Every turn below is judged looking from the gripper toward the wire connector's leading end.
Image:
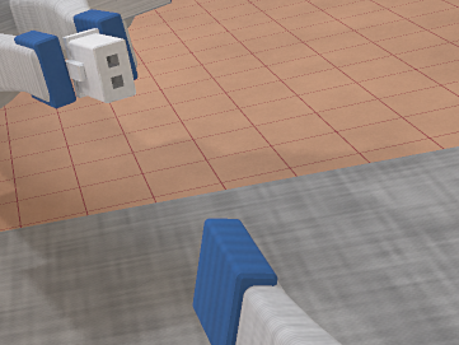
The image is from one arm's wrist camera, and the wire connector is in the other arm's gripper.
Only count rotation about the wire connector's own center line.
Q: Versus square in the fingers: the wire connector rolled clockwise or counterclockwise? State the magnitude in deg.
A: counterclockwise, 4 degrees
